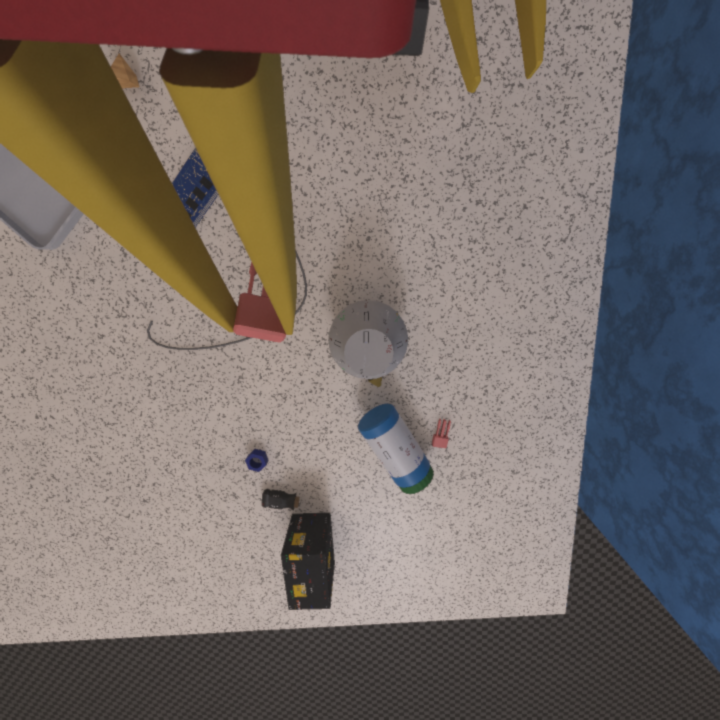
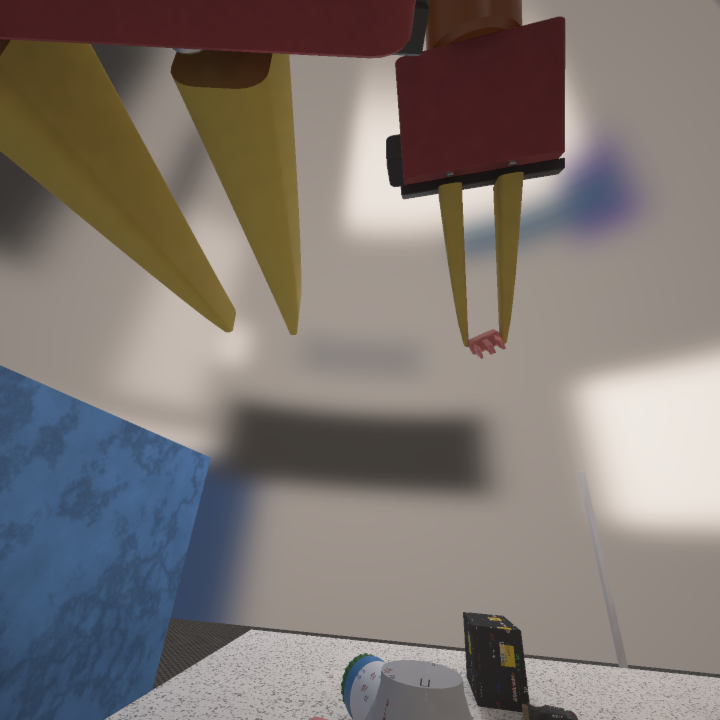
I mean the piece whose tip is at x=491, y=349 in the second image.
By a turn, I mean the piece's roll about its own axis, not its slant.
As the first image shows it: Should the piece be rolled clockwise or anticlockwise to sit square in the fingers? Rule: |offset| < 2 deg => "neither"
anticlockwise

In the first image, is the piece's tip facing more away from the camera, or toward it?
away
